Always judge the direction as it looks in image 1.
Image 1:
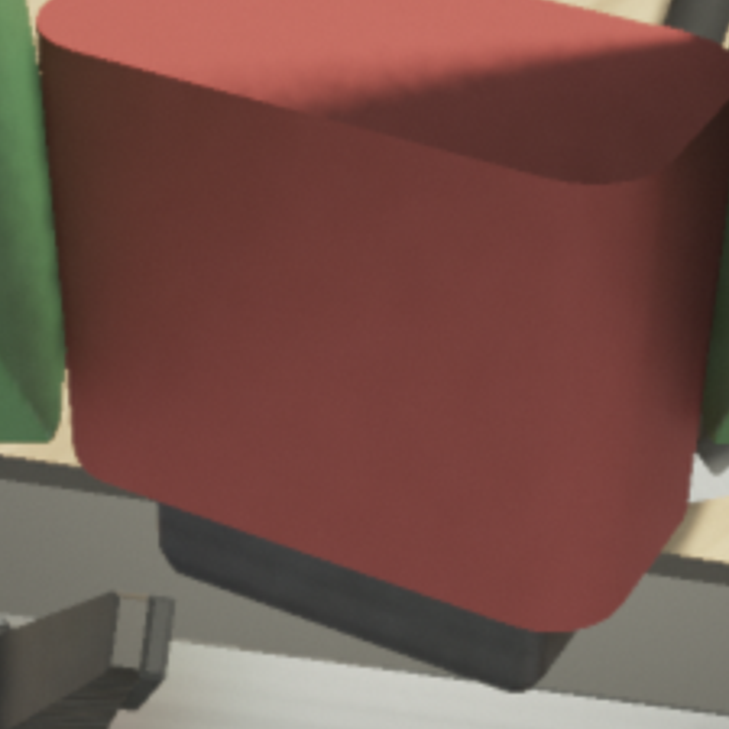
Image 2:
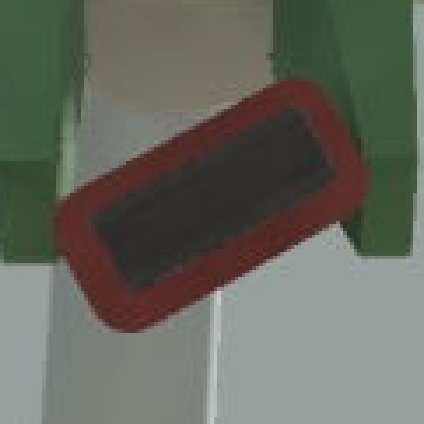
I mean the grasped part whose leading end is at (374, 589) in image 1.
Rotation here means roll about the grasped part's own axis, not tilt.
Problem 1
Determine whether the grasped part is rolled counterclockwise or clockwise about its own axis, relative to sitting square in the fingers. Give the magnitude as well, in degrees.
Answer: 28 degrees clockwise
